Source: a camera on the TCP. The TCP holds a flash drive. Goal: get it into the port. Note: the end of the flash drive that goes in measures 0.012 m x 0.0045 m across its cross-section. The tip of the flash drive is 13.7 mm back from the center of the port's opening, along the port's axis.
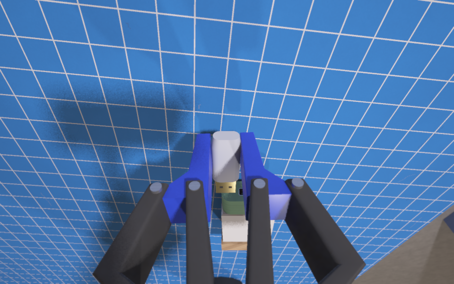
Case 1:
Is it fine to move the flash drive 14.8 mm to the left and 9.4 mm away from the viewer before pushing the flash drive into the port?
Not yet. That move goes the wrong way. Move the flash drive 14.8 mm to the right and 9.4 mm away from the viewer. Then guide it straight in.

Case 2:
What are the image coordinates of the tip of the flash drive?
(225, 190)

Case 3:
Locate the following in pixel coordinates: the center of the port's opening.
(248, 191)

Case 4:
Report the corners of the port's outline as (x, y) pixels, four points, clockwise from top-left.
(239, 188), (257, 188), (258, 194), (239, 195)

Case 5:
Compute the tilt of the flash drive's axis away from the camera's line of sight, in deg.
37°

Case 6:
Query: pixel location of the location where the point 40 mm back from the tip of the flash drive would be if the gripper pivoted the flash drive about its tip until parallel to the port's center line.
(223, 140)

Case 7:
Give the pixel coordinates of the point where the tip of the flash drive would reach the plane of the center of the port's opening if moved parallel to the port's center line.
(226, 202)

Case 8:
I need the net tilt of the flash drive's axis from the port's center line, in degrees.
2°
